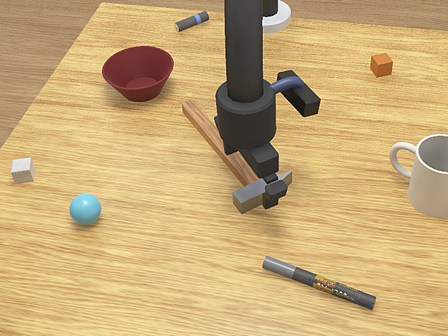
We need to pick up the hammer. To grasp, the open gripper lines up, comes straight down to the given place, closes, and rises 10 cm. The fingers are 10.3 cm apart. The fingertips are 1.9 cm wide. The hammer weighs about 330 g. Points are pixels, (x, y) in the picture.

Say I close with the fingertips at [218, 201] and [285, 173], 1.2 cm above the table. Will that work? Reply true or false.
false
